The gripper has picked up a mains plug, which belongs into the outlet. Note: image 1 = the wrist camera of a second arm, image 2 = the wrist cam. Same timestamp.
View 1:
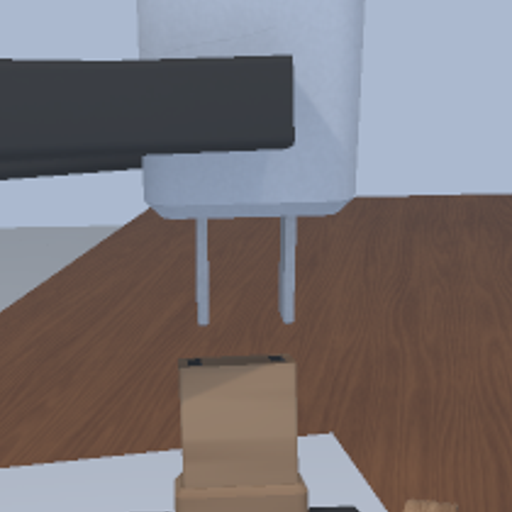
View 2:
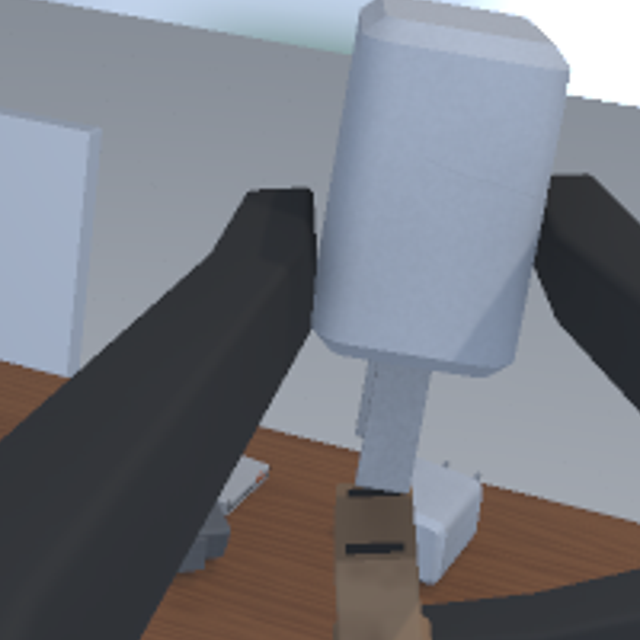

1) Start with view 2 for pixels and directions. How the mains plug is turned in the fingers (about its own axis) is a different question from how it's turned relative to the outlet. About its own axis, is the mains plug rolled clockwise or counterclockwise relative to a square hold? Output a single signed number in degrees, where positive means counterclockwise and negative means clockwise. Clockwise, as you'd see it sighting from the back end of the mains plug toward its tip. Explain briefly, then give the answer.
Across its tip, its midline runs from [355, 458] to [405, 466]
Square in the fingers, that would run from [355, 458] to [405, 466]
So it's rolled about 0°
Answer: 0
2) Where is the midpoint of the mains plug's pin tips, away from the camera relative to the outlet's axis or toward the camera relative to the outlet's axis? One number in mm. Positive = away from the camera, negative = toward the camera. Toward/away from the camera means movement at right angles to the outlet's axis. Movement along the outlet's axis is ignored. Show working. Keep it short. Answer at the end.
View 2: tip at [380, 462], outlet at [374, 519]
View 1: tip at [244, 318], outlet at [235, 360]
Let g be the gap along the axis, d the offset away from view 2's camera, and s the offset to the right in view 2
s ≈ 1.1 mm
In view 2 it looks 6.4 mm out along the axis: 0.86 g + 0.5 d = 6.4
In view 1 it looks 1.5 mm across the axis (right is positive): 1.0 d + 0.07 s = 1.5
Solving: g = 6.6 mm, d = 1.4 mm
Answer: +1.4
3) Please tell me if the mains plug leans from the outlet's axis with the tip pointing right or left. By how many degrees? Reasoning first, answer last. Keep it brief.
Tip at [380, 462]
50 mm back along its center line: [453, 67]
If it were straight, that would be at [360, 63]
The difference has a component of 93.0 px right
At about 8.54 px/mm, that's 93.0 / 8.54 = 10.9 mm
Its back end leans asin(10.9 / 50) = 13° that way, so its tip points left
Answer: left, 13 degrees
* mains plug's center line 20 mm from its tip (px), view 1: [245, 187]
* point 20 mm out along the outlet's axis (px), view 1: [231, 229]
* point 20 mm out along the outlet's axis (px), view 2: [366, 364]
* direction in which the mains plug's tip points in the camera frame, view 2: [-0.17, 0.98, 0.14]
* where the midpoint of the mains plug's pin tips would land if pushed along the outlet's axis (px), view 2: [383, 512]
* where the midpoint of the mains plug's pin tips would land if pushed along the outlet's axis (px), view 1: [245, 361]
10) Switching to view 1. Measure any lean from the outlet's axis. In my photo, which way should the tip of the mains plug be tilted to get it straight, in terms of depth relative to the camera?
Toward the camera
